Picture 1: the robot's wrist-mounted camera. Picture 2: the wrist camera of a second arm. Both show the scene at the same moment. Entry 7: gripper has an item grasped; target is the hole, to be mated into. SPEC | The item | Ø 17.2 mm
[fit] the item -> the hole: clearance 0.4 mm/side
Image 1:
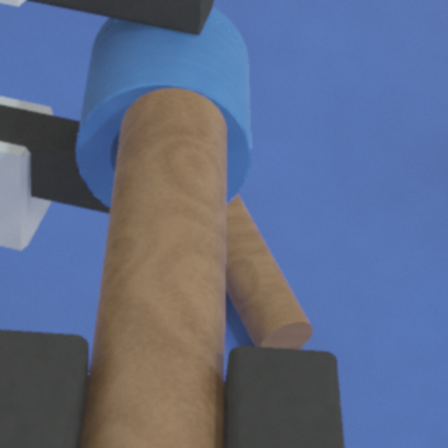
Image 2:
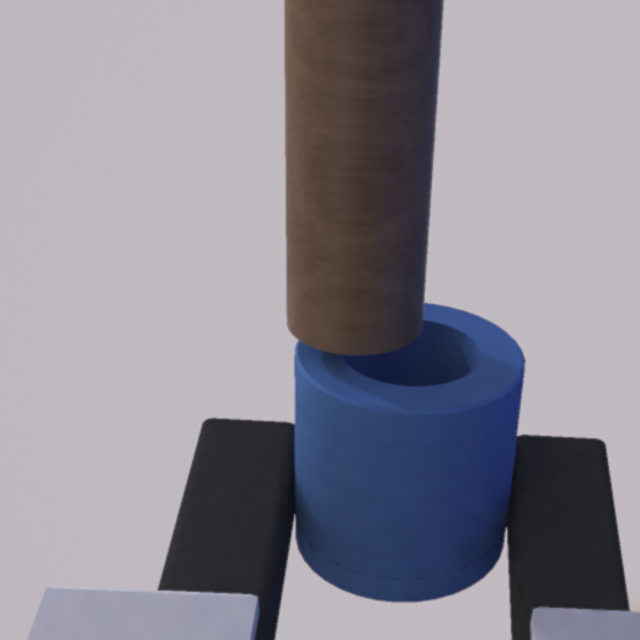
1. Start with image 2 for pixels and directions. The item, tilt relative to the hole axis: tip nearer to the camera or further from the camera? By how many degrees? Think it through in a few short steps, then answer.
Tip at [355, 321]
30 mm back along its center line: [361, 85]
If it were straight, that would be at [361, 85]
The difference has a component of 0.5 px nearer to the camera
At about 2.27 px/mm, that's 0.5 / 2.27 = 0.2 mm
Its rear end leans asin(0.2 / 30) = 0° that way
Answer: 0°
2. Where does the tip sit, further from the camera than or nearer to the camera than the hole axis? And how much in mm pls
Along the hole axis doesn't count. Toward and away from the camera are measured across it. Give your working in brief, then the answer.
Image 2: tip at [355, 321], hole at [411, 350]
Image 1: tip at [173, 133], hole at [163, 158]
Let g be the gap along the axis, d the offset away from image 2's camera, and s the offset to the right in image 2
s ≈ -7.3 mm
In image 2 it looks 3.2 mm out along the axis: 0.88 g + 0.48 d + 0.02 s = 3.2
In image 1 it looks 1.4 mm across the axis (right is positive): 1.0 d + 0.01 s = 1.4
Solving: g = 3.0 mm, d = 1.5 mm
Answer: 1.5 mm further
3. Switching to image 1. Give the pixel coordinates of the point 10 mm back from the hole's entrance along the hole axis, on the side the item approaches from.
[161, 194]
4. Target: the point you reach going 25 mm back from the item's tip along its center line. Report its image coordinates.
[166, 232]
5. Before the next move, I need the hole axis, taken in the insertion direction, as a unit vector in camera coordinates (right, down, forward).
[0.01, -0.65, 0.76]
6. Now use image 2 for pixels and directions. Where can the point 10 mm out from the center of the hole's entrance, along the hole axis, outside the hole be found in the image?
[415, 279]
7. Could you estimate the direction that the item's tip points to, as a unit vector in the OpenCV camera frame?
[-0.08, 0.87, 0.49]
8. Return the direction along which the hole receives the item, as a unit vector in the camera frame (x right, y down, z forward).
[-0.08, 0.87, 0.48]
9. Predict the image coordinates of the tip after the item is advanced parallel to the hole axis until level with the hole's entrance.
[354, 342]
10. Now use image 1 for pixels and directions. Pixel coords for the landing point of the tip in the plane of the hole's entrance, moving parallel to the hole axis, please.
[174, 122]
